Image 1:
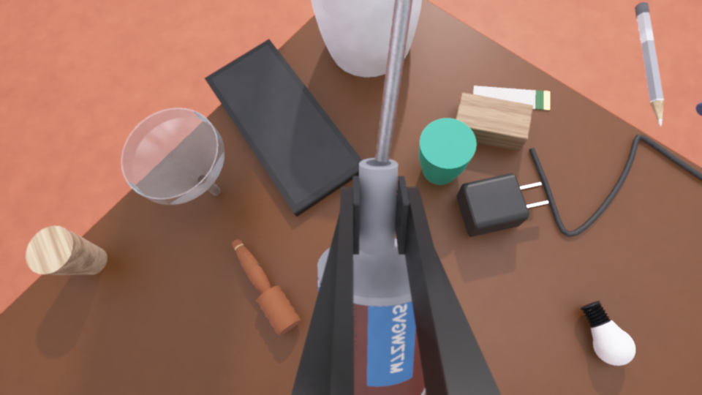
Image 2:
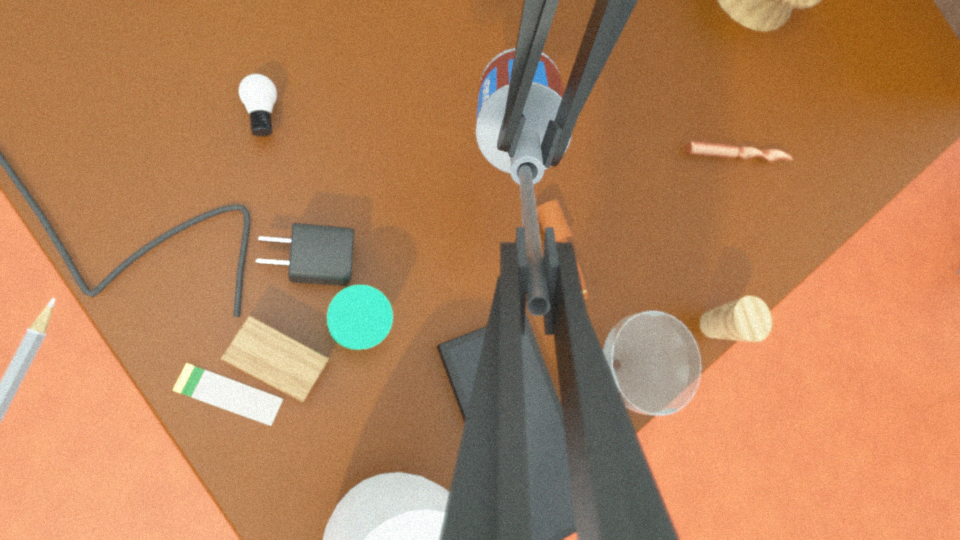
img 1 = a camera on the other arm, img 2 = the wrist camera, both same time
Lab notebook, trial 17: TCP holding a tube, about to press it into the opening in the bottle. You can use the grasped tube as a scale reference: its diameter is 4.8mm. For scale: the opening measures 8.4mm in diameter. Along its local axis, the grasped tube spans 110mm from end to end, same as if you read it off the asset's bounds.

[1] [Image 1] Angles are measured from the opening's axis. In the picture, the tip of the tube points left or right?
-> left
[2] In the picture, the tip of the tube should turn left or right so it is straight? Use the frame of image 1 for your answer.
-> right
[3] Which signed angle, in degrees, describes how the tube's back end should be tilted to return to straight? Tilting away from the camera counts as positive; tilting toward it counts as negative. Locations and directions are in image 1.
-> +11°
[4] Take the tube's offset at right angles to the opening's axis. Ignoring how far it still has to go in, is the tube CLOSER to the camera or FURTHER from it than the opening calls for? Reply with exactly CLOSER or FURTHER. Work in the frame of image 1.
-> CLOSER
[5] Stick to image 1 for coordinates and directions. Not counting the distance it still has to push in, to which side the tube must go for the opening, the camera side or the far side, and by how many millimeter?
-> To the far side, 1 mm.
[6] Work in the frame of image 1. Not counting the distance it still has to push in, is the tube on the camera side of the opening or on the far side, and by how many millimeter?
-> On the camera side, 1 mm.
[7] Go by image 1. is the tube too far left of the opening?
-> no
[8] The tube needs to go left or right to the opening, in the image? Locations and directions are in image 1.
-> Left
